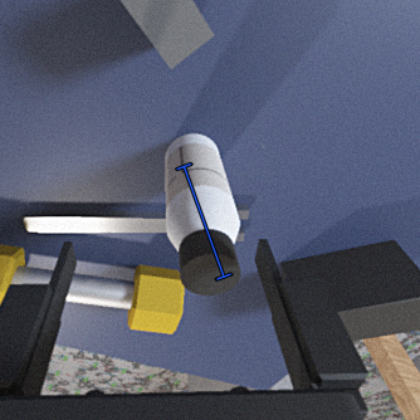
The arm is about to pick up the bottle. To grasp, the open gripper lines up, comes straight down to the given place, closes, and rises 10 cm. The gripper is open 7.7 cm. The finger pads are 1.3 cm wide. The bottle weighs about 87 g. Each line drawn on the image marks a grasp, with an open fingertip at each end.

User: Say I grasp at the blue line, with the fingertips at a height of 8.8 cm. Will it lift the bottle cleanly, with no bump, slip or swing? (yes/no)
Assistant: yes
